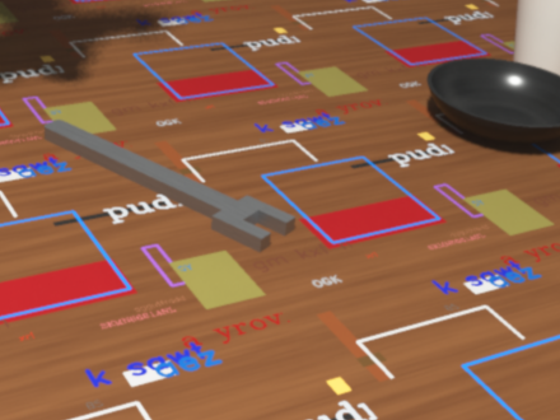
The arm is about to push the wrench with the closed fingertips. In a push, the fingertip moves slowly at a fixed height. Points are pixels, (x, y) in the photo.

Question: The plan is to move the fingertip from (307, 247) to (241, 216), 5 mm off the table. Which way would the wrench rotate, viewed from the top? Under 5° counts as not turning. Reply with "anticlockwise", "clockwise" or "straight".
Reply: straight
